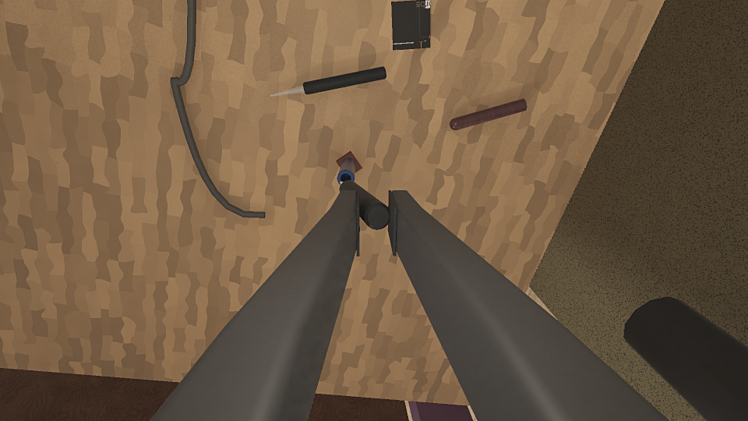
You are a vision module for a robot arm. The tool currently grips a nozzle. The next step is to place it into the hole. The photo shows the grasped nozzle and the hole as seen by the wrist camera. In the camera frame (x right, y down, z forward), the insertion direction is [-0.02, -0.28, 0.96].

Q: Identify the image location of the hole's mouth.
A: [345, 178]
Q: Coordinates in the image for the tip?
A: [341, 182]
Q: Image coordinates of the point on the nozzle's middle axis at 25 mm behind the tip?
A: [347, 188]
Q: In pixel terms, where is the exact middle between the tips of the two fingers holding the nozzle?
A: [373, 210]
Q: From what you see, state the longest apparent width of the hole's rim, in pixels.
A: 10
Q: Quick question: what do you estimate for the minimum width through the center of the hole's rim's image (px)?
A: 10
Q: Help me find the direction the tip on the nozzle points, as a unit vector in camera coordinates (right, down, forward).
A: [-0.21, -0.21, 0.96]
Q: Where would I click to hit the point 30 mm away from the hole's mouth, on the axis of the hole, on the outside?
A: [343, 188]
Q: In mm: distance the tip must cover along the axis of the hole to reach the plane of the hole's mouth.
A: Hard to tell when looking along the axis: roughly 35 to 62 mm. A side view would settle it.
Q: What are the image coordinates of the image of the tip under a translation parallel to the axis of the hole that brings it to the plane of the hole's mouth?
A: [344, 169]
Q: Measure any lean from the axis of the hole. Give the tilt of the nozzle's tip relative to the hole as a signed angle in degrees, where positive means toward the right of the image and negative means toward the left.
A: -11°
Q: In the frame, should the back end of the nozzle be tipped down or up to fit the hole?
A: down
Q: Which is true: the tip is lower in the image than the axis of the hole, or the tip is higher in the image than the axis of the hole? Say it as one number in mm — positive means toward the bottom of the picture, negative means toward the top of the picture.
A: -6.3
